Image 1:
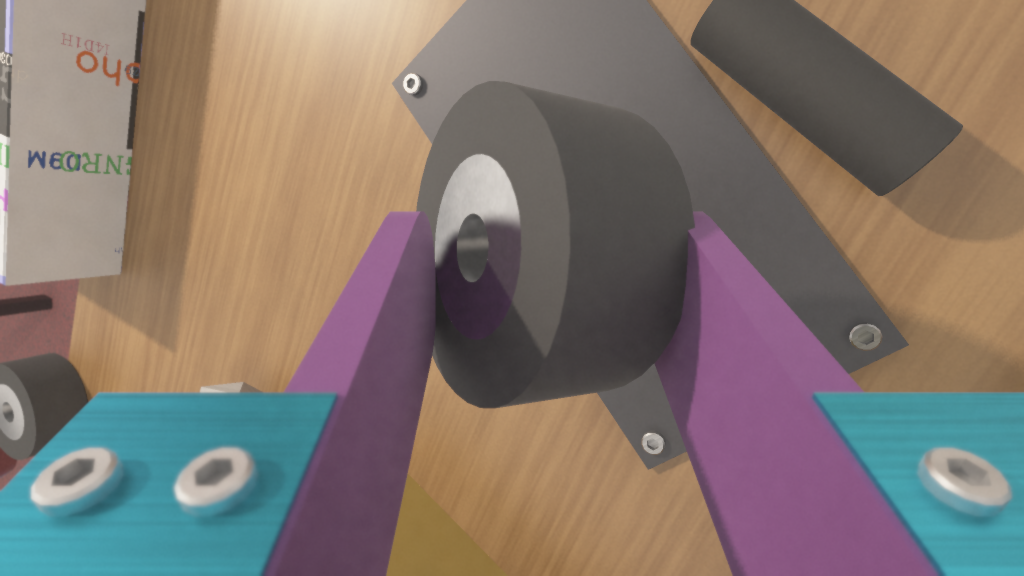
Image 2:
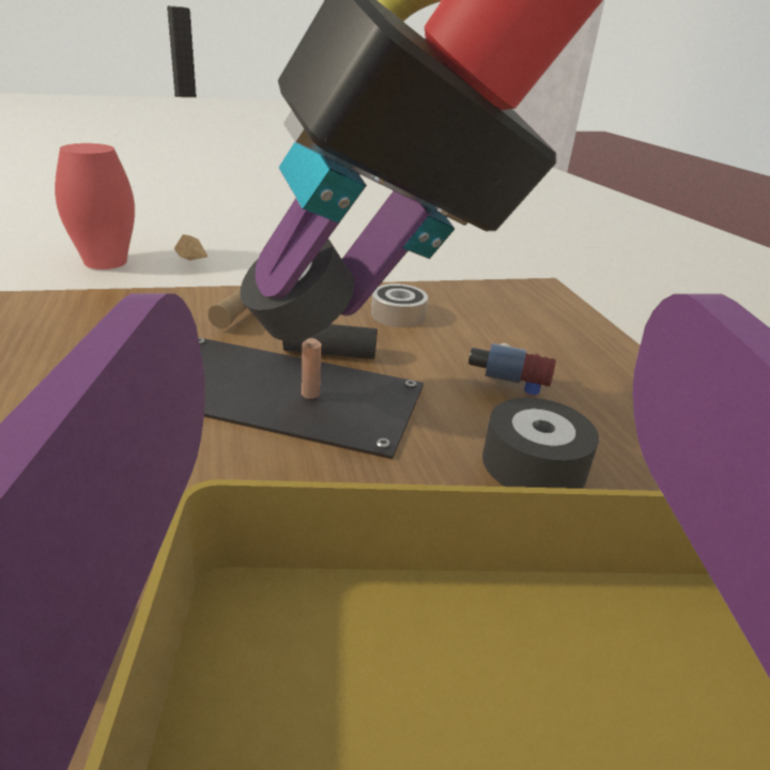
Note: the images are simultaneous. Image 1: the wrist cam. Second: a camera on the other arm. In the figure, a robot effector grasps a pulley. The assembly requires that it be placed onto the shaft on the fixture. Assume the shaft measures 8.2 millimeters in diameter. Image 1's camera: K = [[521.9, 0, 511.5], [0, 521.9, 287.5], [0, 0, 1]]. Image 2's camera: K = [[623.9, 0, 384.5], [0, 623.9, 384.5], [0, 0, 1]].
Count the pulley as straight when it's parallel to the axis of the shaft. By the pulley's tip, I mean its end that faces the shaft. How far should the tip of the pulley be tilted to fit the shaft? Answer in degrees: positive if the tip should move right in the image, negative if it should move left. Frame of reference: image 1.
-34°
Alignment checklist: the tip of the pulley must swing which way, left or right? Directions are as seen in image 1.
left
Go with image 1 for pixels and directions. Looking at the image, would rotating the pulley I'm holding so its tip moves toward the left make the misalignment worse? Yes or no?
No
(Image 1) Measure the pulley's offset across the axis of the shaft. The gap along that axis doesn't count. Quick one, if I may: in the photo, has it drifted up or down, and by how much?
Up, 3 mm
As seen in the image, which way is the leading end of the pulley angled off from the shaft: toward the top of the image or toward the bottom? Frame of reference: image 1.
bottom
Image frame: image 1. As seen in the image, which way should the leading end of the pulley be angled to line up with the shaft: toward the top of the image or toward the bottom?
top
